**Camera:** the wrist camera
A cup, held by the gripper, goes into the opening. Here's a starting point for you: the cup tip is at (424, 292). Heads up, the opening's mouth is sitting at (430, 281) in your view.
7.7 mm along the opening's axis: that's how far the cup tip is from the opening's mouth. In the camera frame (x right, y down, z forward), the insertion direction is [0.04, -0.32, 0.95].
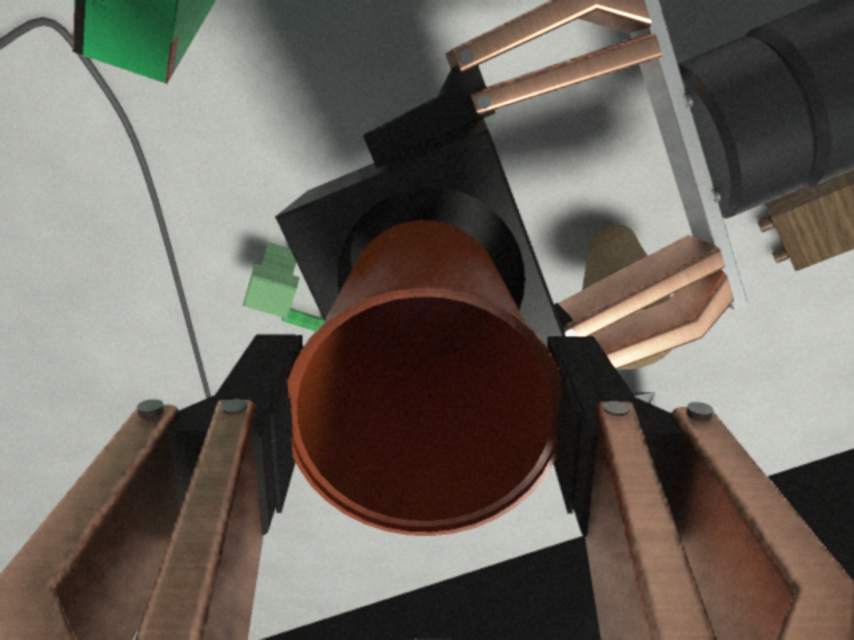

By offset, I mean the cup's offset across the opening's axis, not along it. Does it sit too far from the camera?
Yes.
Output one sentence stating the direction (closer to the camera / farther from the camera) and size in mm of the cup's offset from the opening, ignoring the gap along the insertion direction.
The cup is 1.6 mm farther from the camera.
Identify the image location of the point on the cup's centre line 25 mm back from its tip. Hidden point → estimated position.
(424, 324)
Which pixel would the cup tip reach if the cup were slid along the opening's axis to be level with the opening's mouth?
(425, 285)
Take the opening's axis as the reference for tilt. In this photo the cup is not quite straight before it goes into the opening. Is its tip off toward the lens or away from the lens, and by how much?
Toward the lens, 3°
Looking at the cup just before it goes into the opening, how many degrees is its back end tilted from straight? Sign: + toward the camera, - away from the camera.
-3°
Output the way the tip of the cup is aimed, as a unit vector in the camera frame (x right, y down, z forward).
[0.00, -0.38, 0.92]
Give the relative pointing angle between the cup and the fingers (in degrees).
0
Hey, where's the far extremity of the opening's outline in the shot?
(417, 367)
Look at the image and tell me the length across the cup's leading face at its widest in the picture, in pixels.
149
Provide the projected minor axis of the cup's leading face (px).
139
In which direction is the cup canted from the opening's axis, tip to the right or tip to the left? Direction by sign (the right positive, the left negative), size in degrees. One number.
-3
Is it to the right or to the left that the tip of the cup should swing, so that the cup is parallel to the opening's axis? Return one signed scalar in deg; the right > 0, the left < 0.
3
